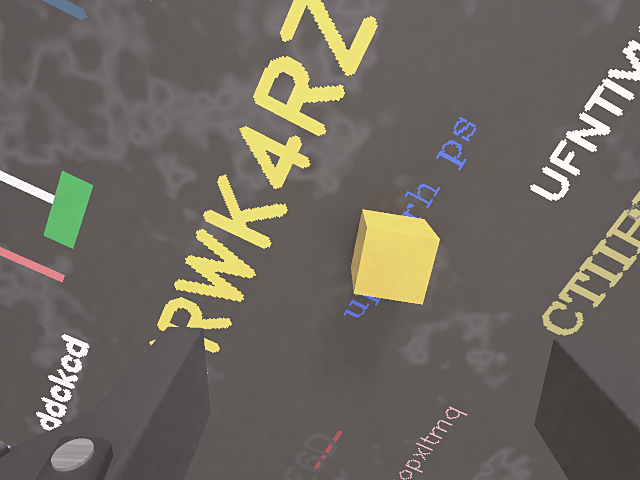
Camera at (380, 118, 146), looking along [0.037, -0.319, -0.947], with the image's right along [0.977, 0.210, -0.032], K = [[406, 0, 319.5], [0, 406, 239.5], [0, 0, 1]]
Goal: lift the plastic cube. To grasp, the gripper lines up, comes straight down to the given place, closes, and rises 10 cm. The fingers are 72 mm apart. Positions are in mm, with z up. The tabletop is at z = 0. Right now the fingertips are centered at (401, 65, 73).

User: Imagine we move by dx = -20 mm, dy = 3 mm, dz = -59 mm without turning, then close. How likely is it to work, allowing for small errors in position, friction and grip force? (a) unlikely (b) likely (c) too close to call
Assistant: a
